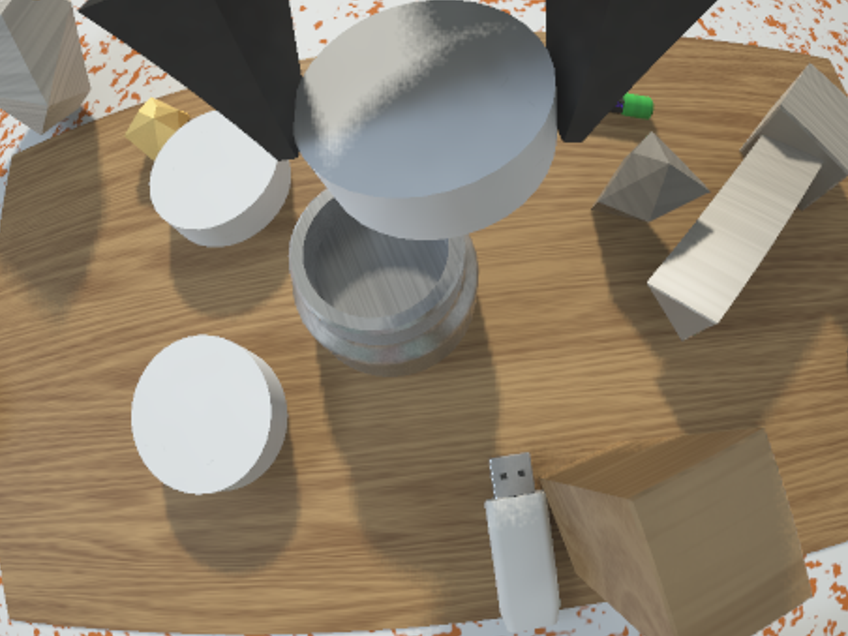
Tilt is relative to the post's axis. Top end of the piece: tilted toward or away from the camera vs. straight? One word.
away

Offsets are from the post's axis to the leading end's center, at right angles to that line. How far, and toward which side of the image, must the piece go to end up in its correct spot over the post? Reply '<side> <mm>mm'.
left 18mm

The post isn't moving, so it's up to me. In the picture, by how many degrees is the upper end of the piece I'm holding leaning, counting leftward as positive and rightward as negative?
9°

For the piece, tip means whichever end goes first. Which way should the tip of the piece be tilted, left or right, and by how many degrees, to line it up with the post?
Left, 9 degrees

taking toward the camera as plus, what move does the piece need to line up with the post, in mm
+9 mm

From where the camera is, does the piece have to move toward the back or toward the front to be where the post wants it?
front

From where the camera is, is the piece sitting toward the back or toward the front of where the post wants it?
back
